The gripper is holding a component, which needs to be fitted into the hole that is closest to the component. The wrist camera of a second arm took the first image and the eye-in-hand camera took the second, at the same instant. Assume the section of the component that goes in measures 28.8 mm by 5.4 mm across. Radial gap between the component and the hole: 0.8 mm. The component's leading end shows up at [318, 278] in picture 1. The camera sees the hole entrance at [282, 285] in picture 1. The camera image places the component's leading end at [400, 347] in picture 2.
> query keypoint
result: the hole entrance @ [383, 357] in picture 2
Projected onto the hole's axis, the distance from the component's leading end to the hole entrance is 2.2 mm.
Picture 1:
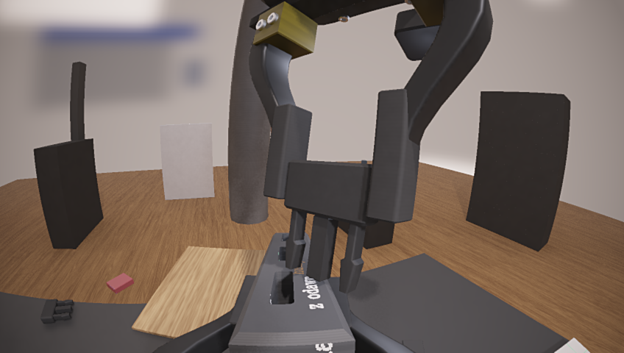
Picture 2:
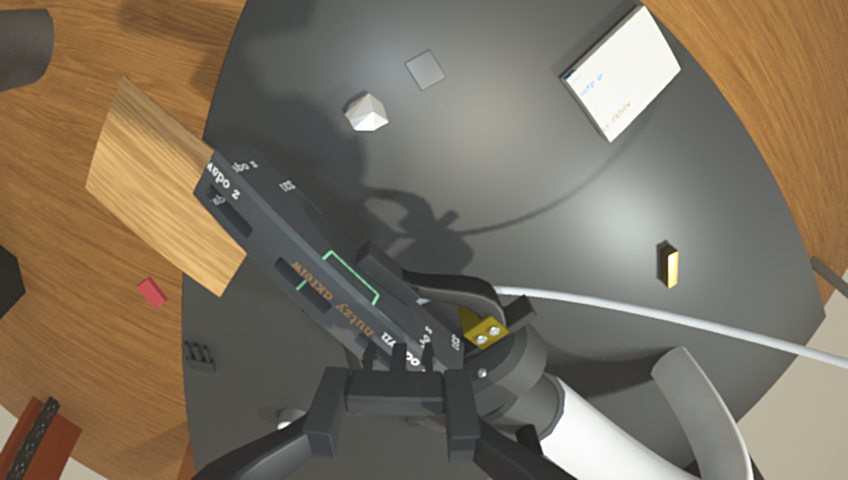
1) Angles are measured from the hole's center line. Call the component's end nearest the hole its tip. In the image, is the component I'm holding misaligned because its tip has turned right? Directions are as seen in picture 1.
No
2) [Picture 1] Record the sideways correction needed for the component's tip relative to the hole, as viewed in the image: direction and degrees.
Right, 8°
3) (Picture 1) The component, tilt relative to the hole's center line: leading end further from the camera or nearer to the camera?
further
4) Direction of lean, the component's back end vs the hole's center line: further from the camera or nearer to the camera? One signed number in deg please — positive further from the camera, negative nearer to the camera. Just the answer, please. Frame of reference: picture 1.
-4
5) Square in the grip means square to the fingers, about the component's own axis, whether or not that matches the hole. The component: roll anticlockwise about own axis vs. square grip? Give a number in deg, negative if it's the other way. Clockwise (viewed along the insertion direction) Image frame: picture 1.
0
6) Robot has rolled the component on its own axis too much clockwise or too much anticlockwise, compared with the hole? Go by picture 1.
anticlockwise
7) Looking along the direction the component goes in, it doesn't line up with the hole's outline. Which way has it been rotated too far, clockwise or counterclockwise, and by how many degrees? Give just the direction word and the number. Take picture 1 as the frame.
counterclockwise 43
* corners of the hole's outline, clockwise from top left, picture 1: [274, 271], [292, 271], [294, 304], [268, 304]
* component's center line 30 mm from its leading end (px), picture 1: [330, 185]
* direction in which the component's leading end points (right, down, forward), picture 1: [-0.12, 0.99, -0.01]
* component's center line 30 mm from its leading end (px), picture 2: [395, 394]
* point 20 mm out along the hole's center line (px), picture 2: [371, 387]
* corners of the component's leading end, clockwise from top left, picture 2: [368, 341], [431, 342], [431, 353], [369, 352]
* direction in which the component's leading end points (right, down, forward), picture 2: [-0.01, -0.26, 0.96]
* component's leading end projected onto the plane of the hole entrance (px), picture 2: [401, 344]
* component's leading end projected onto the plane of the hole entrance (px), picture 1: [318, 284]
